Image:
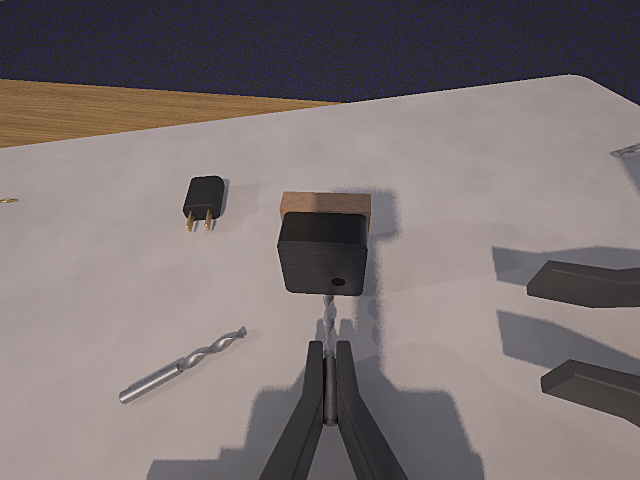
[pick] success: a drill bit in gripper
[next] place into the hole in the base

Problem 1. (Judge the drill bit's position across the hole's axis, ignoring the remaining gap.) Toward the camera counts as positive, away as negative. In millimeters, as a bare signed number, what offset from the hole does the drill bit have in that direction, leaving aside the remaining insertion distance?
-1.6

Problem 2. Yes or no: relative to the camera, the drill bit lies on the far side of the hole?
Yes

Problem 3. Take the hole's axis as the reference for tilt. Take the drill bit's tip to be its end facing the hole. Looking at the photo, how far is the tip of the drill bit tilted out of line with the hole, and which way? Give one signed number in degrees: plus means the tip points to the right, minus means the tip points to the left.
-5°

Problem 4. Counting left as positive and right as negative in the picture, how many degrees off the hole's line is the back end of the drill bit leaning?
-5°

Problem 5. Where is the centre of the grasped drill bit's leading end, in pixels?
(328, 296)

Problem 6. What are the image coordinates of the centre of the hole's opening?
(338, 282)

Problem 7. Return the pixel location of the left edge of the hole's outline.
(331, 281)

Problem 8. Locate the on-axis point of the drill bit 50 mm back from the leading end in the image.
(330, 393)

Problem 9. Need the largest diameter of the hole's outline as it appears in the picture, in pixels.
14 px

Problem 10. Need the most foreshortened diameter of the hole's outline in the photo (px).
8 px

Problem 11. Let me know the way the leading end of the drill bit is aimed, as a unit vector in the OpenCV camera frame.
[0.00, -0.74, 0.67]

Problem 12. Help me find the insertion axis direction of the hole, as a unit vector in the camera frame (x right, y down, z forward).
[0.08, -0.75, 0.65]

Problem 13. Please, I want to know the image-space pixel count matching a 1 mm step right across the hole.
1.8

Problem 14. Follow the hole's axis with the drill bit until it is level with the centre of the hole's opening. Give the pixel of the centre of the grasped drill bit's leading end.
(329, 283)
